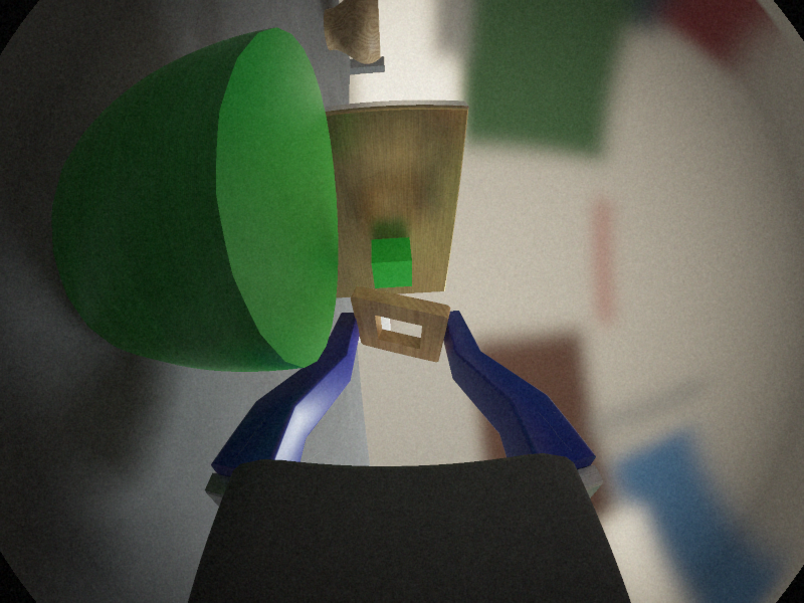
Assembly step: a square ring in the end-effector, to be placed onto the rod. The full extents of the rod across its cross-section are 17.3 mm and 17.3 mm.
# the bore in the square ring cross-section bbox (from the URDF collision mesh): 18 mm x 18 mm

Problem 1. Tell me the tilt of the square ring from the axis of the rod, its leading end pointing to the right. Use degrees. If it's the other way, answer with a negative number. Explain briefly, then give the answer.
Leading end at [402, 322]
10 mm back along its center line: [395, 343]
If it were straight, that would be at [403, 344]
The difference has a component of 8.4 px to the left
At about 2.61 px/mm, that's 8.4 / 2.61 = 3.2 mm
Its rear end leans asin(3.2 / 10) = 19° that way, so its leading end points to the right
=> 19
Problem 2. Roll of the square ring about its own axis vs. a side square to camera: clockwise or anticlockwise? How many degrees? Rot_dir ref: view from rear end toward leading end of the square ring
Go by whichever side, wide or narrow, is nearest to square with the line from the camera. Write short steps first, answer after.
Across its leading end, its midline runs from [360, 312] to [445, 331]
Square to the camera, that would run from [360, 308] to [443, 335]
So it's rolled about 10° anticlockwise
=> Anticlockwise, 10°
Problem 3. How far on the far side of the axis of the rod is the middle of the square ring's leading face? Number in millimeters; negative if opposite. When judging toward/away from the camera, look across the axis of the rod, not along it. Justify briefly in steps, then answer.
Leading end at [402, 322], rod at [392, 275]
Gap along the axis ≈ 23.6 mm
Pushed straight on, it lands at [398, 277]
Its miss has a component of 2.2 px further from the camera
Scale that way ≈ 1.46 px/mm
Offset = 2.2 / 1.46 = 1.5 mm
=> 1.5
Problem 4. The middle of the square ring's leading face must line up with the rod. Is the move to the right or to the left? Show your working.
Leading end at [402, 322], rod at [392, 275]
Gap along the axis ≈ 23.6 mm
Pushed straight on, it lands at [398, 277]
Its miss has a component of 6.2 px to the right
Scale that way ≈ 2.25 px/mm
Offset = 6.2 / 2.25 = 2.8 mm
=> Left
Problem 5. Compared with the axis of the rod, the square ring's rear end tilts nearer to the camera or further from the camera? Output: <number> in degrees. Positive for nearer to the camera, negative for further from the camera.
2
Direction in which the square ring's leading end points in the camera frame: [0.26, -0.77, 0.58]
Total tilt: 19°
